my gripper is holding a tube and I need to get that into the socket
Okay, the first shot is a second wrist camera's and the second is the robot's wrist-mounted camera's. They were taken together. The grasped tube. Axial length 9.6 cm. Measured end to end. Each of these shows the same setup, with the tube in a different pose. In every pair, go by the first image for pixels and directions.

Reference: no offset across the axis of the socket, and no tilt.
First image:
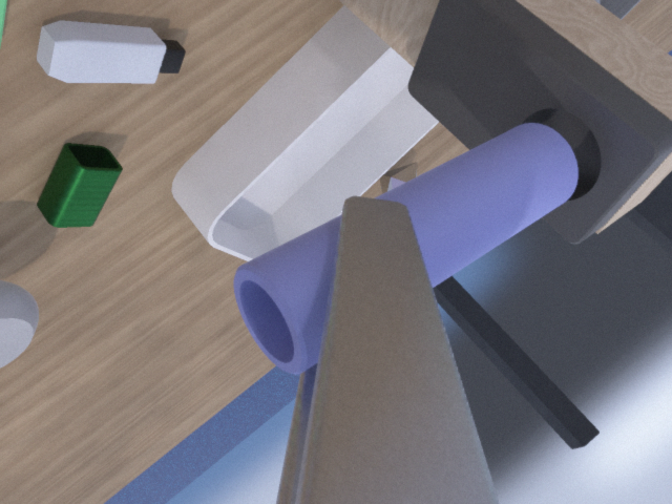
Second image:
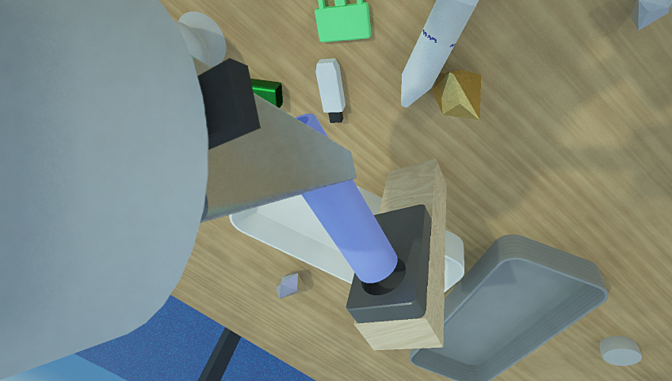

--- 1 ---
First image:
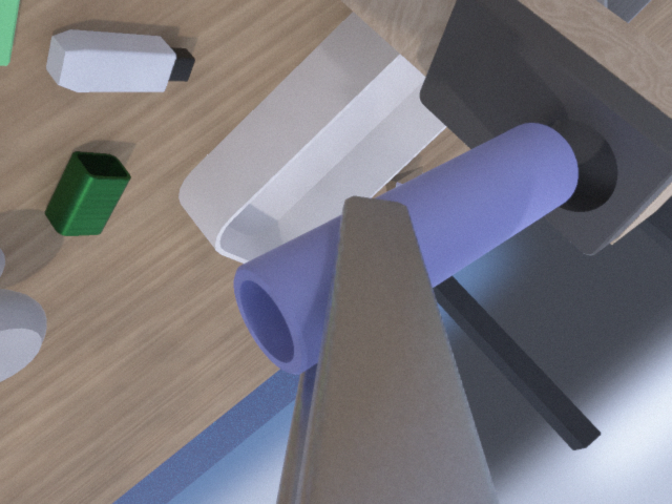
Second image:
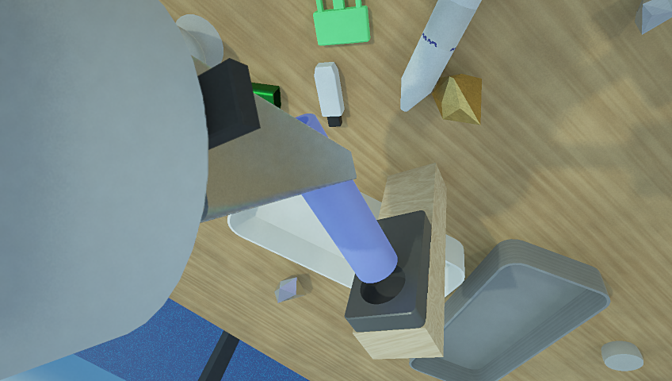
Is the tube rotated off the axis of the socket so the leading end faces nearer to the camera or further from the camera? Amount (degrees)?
0°
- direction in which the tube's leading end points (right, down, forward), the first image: [0.76, -0.41, 0.50]
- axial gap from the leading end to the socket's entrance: 0.010 m

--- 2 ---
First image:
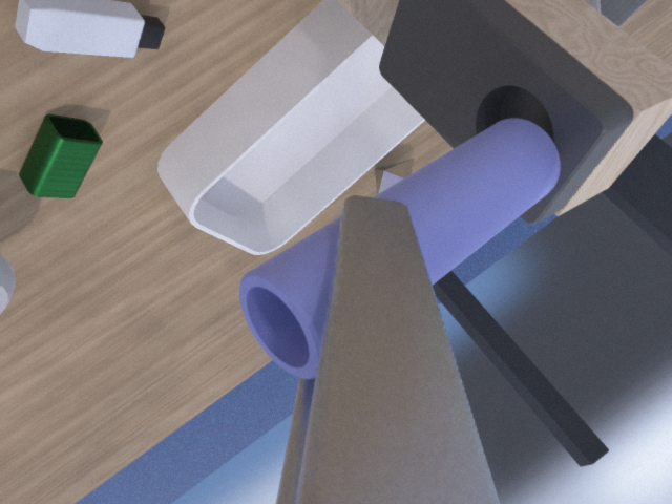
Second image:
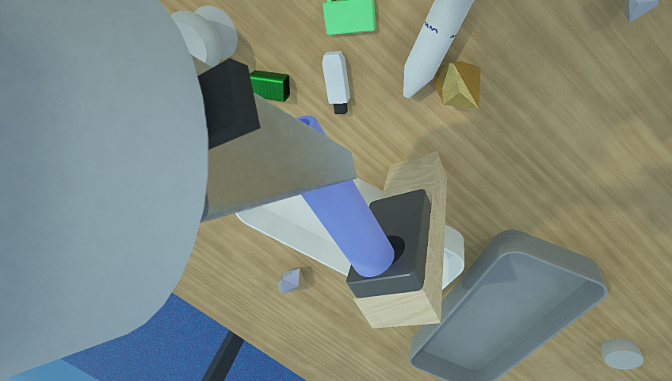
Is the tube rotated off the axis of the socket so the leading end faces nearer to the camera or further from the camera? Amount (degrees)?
further, 6°
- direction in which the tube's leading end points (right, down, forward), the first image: [0.70, -0.45, 0.56]
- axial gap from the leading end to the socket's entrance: 0.002 m

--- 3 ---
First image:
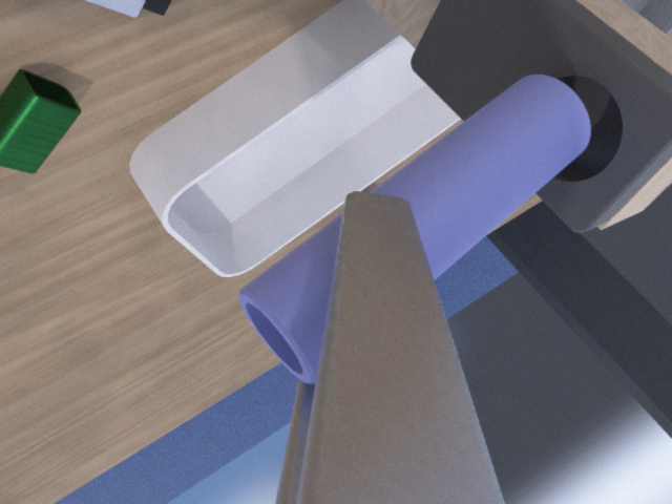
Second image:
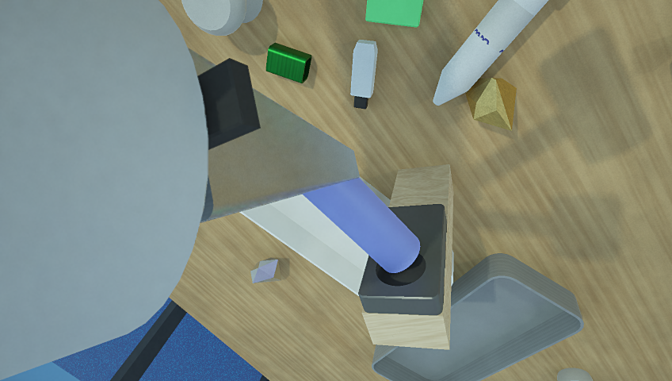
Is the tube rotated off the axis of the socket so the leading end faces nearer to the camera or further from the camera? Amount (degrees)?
nearer, 13°
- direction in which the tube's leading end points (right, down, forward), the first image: [0.74, -0.58, 0.34]
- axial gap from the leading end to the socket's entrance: 0.006 m

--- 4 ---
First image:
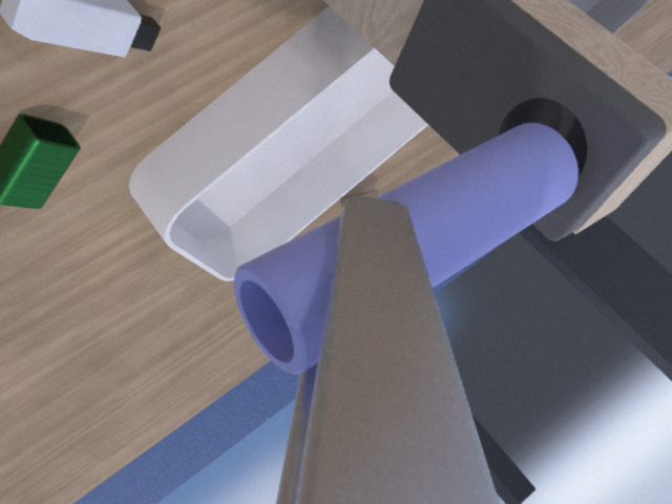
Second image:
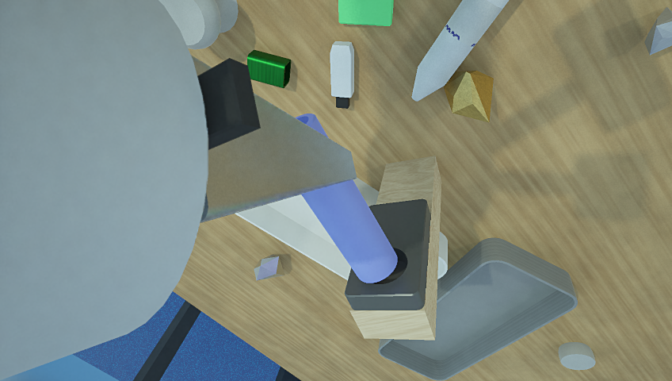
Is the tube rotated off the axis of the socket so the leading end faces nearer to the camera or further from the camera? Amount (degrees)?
nearer, 7°
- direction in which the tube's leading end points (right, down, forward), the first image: [0.76, -0.41, 0.50]
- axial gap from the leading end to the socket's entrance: 0.005 m
